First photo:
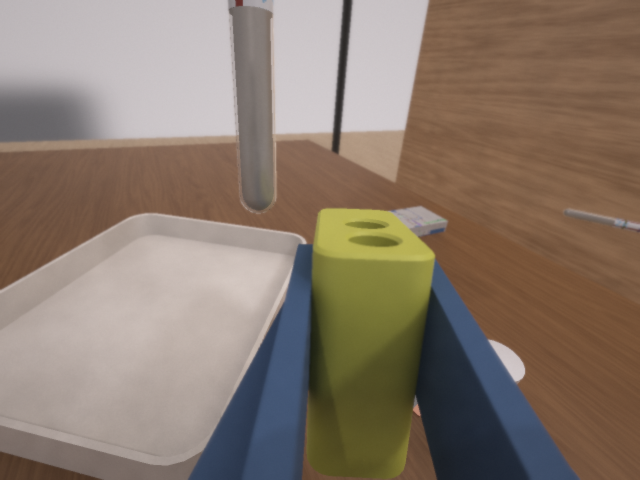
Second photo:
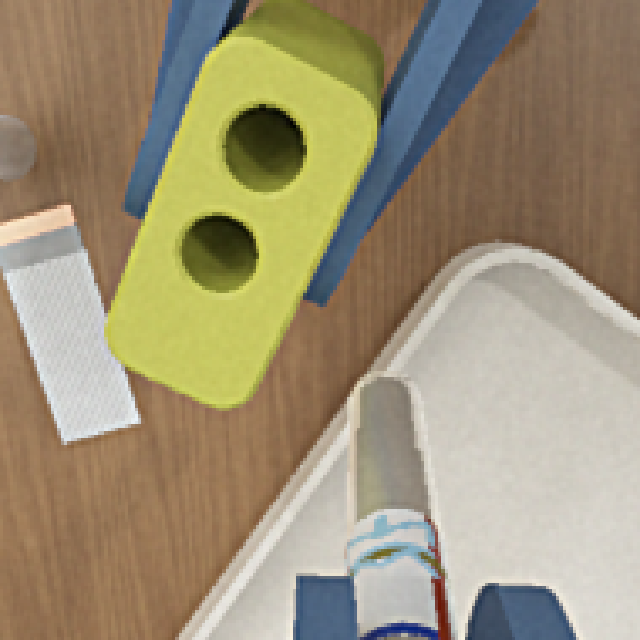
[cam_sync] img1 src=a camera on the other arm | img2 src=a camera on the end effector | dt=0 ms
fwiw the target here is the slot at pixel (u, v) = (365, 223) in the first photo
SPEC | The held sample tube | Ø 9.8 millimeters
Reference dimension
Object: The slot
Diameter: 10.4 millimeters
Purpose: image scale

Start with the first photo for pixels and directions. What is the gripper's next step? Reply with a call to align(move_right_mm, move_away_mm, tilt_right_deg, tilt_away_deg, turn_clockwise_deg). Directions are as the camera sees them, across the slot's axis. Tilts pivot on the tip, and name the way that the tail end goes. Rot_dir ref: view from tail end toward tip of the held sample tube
align(27.9, -8.7, 0, 5, 0)
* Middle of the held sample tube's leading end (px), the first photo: (258, 212)
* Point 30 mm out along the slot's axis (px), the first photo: (375, 92)
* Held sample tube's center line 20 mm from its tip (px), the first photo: (255, 135)
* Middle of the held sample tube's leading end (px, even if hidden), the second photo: (384, 394)
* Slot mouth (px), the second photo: (218, 256)
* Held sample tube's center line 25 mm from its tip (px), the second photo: (389, 468)
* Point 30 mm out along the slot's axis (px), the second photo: (177, 341)
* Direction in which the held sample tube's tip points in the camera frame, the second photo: [0.07, -0.49, 0.87]
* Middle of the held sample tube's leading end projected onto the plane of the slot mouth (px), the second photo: (384, 393)
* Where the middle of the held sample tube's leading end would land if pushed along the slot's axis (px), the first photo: (258, 213)
